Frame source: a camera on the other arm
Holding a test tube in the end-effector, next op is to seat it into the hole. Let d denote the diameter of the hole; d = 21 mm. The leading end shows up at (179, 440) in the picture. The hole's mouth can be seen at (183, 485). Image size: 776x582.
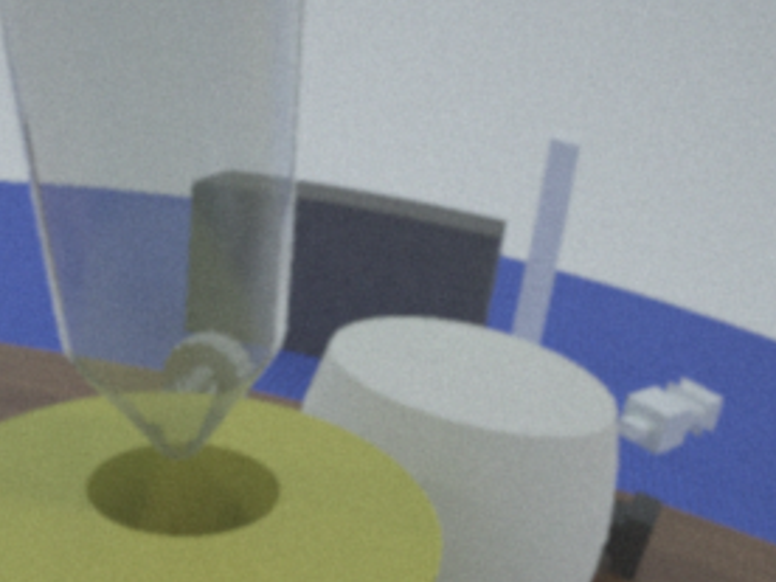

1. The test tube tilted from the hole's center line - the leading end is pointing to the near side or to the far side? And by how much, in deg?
25.9 degrees to the far side

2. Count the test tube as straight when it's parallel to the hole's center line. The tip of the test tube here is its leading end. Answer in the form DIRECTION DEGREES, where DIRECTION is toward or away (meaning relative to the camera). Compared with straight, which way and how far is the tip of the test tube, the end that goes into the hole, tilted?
away 25.9

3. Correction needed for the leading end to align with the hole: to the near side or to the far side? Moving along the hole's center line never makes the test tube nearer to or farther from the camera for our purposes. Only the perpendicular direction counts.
Near side

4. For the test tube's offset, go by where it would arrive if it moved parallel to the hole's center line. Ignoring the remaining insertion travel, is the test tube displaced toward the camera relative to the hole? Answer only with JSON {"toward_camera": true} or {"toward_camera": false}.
{"toward_camera": false}

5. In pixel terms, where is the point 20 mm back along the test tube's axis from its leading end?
(171, 306)

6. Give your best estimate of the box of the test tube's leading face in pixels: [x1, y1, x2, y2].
[155, 422, 203, 459]

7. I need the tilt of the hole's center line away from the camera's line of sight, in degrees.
61.0

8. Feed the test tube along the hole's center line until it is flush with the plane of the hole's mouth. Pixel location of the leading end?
(179, 477)

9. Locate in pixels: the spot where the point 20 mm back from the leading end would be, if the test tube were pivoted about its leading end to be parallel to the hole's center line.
(180, 260)
